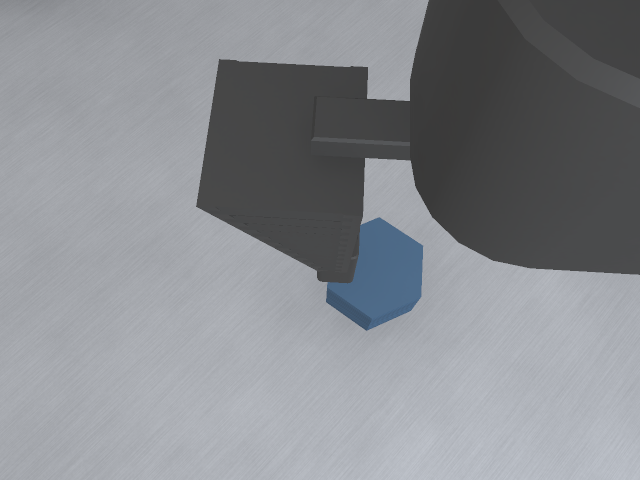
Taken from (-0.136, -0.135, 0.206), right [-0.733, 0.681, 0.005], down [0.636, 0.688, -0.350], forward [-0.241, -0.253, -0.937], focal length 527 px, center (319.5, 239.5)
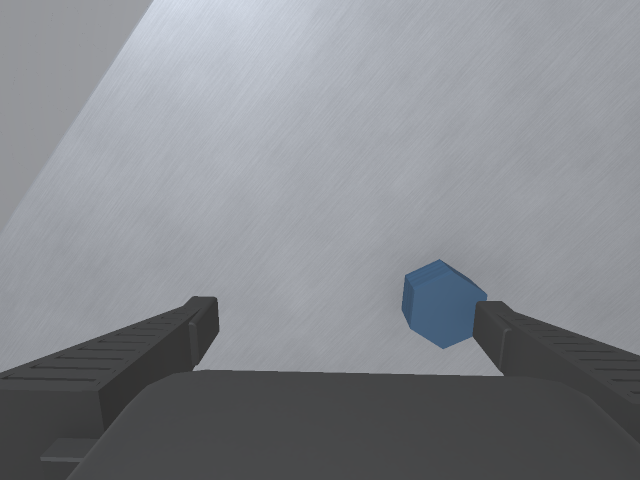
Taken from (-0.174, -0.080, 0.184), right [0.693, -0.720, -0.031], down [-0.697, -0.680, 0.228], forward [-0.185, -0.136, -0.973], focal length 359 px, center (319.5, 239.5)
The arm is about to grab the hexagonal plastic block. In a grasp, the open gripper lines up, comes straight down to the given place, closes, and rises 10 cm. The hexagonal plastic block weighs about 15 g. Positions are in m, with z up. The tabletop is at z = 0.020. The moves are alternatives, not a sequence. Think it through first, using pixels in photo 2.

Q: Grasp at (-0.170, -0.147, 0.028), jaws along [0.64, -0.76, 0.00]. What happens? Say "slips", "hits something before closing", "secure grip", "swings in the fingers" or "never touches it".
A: Open fingertips: (329, 249) and (563, 266)
Their height above the table: 0.008 m
Way in: clear.
The fingers overlap it by 0.012 m from their tips.
They meet a corner or a slope.
That's too steep for friction to hold.
Answer: slips

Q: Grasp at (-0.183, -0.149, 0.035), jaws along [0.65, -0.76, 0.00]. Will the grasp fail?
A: Open fingertips: (311, 278) and (550, 294)
Their height above the table: 0.015 m
Way in: clear.
The fingers overlap it by 0.006 m from their tips.
Width at the pads: 0.030 m
Once gripped, the pads press on it head-on.
Weight: about 15 g
Center of mass: (441, 302), 0.009 m horizontally from the middle of where it's gripped
The pads can hold that.
Answer: No.

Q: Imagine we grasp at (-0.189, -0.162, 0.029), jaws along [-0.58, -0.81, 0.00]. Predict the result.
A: Open fingertips: (423, 197) and (448, 406)
Their height above the table: 0.009 m
Way in: clear.
The fingers overlap it by 0.011 m from their tips.
Width at the pads: 0.034 m
Once gripped, the pads press on it head-on.
Weight: about 15 g
Center of mass: (441, 302), 0.002 m horizontally from the middle of where it's gripped
The pads can hold that.
Answer: It's held firmly, and lifts cleanly.

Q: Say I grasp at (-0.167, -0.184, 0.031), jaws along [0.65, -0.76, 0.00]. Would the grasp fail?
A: Open fingertips: (392, 301) and (623, 317)
Their height above the table: 0.011 m
Way in: clear.
The fingers overlap it by 0.010 m from their tips.
Width at the pads: 0.030 m
Once gripped, the pads press on it head-on.
Weight: about 15 g
Center of mass: (441, 302), 0.001 m horizontally from the middle of where it's gripped
The pads can hold that.
Answer: No.

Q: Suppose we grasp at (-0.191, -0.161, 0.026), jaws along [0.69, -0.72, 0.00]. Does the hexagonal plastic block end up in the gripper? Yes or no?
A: Open fingertips: (319, 305) and (544, 309)
Their height above the table: 0.006 m
Way in: clear.
The fingers overlap it by 0.014 m from their tips.
Width at the pads: 0.030 m
Once gripped, the pads press on it head-on.
Weight: about 15 g
Center of mass: (441, 302), 0.005 m horizontally from the middle of where it's gripped
The pads can hold that.
Answer: Yes
